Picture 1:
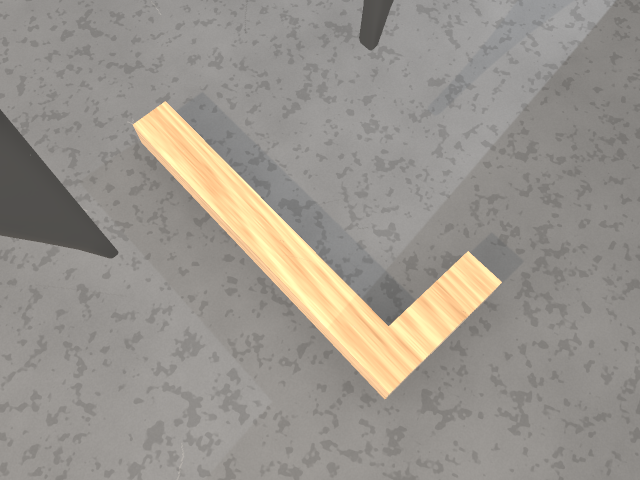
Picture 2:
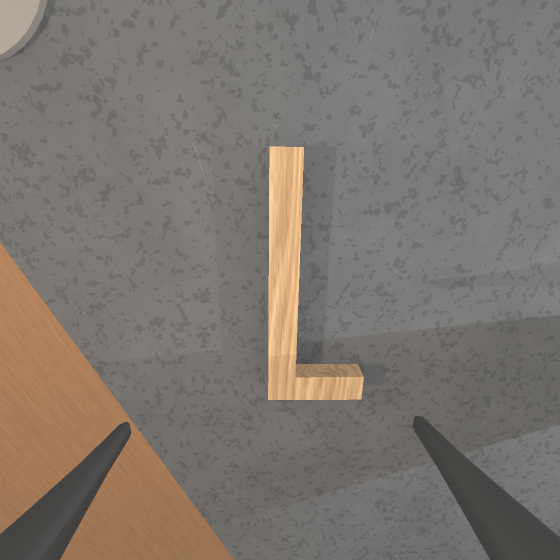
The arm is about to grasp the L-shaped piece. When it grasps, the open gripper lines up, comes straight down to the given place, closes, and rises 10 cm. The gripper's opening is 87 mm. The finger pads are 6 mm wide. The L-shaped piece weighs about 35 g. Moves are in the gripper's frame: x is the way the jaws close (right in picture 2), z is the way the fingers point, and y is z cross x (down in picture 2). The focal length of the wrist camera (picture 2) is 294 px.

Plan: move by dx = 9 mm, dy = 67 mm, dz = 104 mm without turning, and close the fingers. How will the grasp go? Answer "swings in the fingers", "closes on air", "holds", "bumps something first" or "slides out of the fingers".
bumps something first

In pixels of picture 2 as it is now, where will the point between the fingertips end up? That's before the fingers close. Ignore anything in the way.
(286, 388)

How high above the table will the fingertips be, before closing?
5 mm

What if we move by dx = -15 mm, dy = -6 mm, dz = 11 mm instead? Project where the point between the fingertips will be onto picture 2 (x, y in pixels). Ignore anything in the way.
(228, 386)

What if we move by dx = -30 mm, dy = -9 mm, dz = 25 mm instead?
(194, 355)

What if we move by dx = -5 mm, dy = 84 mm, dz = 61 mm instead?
(265, 461)

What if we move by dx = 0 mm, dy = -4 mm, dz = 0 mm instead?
(273, 415)

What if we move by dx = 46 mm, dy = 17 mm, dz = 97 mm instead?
(344, 329)

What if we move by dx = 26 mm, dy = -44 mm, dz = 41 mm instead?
(338, 255)

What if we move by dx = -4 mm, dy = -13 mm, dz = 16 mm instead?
(262, 360)

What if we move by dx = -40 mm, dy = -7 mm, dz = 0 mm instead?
(138, 409)
